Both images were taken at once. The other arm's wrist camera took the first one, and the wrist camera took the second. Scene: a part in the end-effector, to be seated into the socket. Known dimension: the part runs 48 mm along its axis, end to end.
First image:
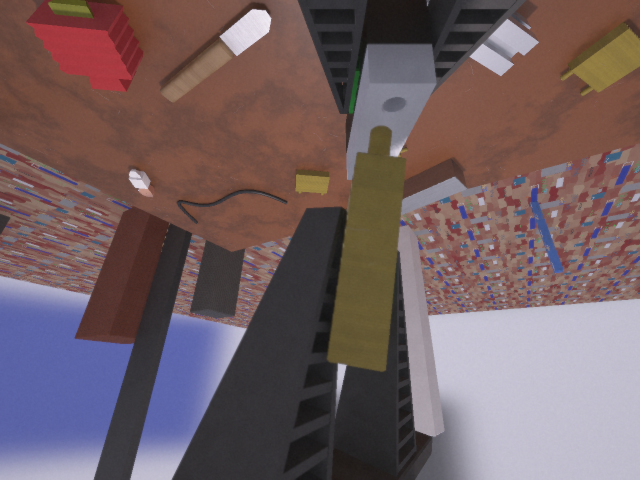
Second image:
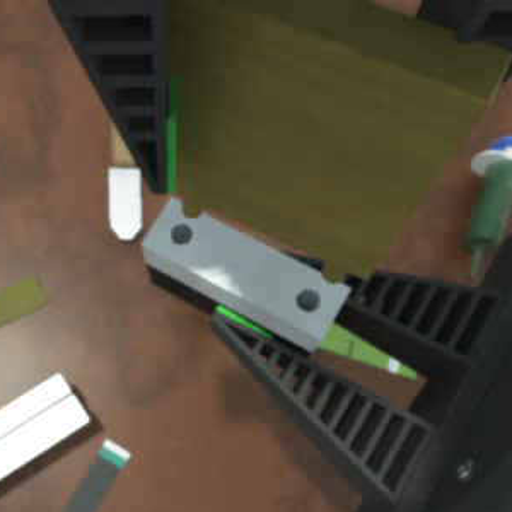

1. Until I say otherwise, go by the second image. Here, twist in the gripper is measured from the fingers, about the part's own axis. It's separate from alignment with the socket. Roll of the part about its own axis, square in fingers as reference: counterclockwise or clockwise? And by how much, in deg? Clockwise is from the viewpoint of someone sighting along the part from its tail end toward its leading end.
clockwise, 29.7 degrees

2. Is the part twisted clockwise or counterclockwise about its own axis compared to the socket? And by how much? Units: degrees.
counterclockwise, 2.3 degrees

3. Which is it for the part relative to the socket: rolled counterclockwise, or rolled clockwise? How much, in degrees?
counterclockwise, 2.3 degrees

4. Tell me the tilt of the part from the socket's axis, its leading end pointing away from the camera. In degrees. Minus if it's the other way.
-8.9

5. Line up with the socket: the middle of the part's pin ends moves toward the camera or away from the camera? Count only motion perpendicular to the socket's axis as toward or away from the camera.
toward

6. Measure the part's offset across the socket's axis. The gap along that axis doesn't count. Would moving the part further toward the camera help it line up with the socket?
Yes

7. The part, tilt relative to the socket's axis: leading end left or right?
left
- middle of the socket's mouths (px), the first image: (379, 145)
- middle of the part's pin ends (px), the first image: (371, 165)
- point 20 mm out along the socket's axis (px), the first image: (383, 210)
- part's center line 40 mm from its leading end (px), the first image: (352, 312)
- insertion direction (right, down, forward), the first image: [0.00, -0.97, 0.25]
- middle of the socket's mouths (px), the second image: (243, 265)
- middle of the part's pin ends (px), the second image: (260, 242)
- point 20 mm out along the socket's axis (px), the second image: (250, 221)
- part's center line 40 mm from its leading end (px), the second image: (309, 72)
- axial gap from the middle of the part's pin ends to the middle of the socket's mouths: 7.5 mm
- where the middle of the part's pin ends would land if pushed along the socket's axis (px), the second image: (256, 258)
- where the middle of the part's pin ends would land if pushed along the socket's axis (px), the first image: (369, 141)
